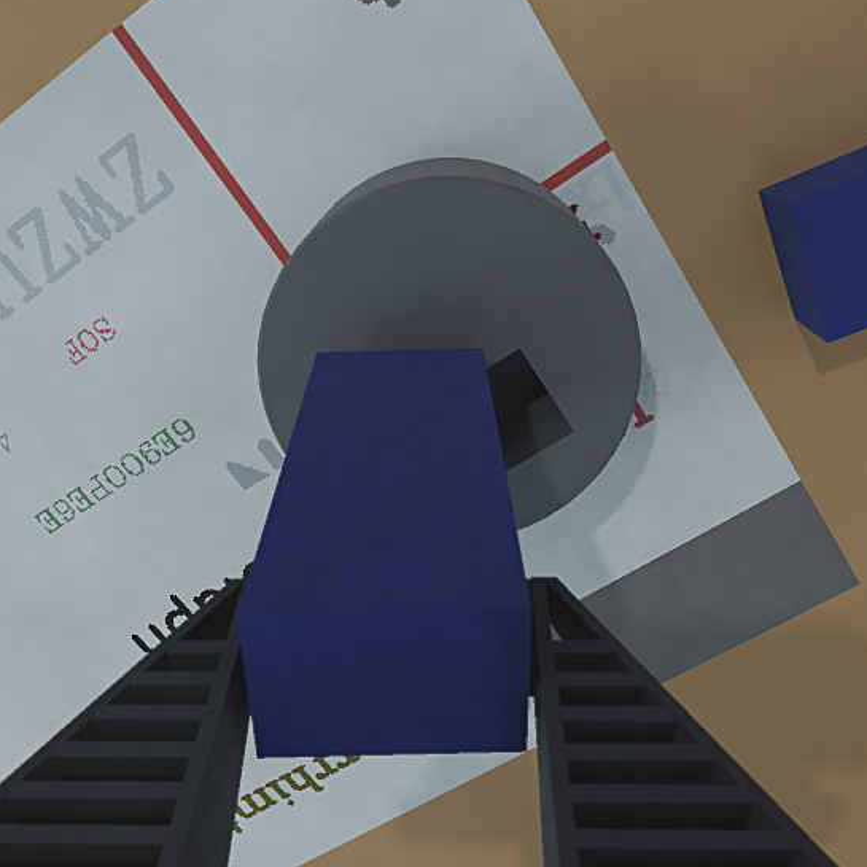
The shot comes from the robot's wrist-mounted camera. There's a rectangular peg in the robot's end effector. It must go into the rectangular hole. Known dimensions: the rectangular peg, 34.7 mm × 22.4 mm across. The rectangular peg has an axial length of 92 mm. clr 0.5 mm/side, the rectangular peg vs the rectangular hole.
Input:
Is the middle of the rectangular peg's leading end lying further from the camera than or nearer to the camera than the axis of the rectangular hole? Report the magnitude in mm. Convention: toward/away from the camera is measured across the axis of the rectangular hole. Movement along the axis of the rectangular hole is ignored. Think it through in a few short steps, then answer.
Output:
Tip at [401, 399], rectangular hole at [479, 431]
Gap along the axis ≈ 7.7 mm
Pushed straight in, it lands at [403, 387]
Its miss has a component of 41.7 px nearer to the camera
Scale that way ≈ 4.18 px/mm
Offset = 41.7 / 4.18 = 10.0 mm
Answer: 10.0 mm nearer
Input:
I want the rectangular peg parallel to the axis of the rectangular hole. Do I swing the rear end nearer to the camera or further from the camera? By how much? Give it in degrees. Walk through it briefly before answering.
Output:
If it were straight, the rectangular peg would be seen about 20° from end-on
It's seen about 22° from end-on
Its rear end leans 22 - 20 = 2° further from the camera, so its tip points nearer to the camera
Answer: 2 degrees nearer
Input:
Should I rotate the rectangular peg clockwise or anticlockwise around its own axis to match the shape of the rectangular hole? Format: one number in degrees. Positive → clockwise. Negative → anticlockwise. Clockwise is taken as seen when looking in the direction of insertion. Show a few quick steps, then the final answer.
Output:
Across its tip, its midline runs from [320, 401] to [482, 397]
Matched to the rectangular hole, that would run from [336, 440] to [469, 356]
So it's rolled about 33° clockwise
Answer: -33
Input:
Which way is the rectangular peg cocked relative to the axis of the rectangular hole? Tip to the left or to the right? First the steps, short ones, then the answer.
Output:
Tip at [401, 399]
50 mm back along its center line: [396, 515]
If it were straight, that would be at [386, 503]
The difference has a component of 10.3 px to the right
At about 6.08 px/mm, that's 10.3 / 6.08 = 1.7 mm
Its rear end leans asin(1.7 / 50) = 2° that way, so its tip points to the left
Answer: left
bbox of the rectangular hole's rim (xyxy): [385, 348, 574, 509]
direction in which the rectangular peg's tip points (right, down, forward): [-0.01, -0.43, 0.90]
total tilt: 3 degrees
